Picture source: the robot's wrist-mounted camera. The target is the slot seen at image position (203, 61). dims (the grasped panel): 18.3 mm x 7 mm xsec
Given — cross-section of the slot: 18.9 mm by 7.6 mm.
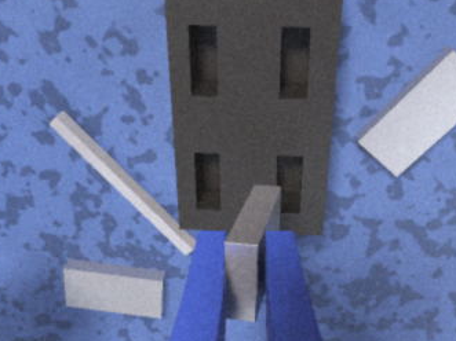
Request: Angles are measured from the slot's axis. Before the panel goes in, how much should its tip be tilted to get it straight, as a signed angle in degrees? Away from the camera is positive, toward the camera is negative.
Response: -6°

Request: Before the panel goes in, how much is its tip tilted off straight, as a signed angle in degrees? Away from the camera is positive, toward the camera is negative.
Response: +6°

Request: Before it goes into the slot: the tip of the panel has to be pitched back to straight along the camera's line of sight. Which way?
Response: Toward the lens

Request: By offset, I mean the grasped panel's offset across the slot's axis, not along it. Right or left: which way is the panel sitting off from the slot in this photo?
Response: right

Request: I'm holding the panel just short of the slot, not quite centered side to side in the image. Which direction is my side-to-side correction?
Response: Leftward.

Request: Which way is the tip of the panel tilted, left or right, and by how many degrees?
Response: Right, 7 degrees

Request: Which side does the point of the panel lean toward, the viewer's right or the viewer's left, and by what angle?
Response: The viewer's right, 7°

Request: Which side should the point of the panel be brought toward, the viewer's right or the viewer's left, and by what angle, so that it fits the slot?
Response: The viewer's left, 7°

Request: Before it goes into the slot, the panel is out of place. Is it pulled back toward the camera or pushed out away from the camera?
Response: Pushed out
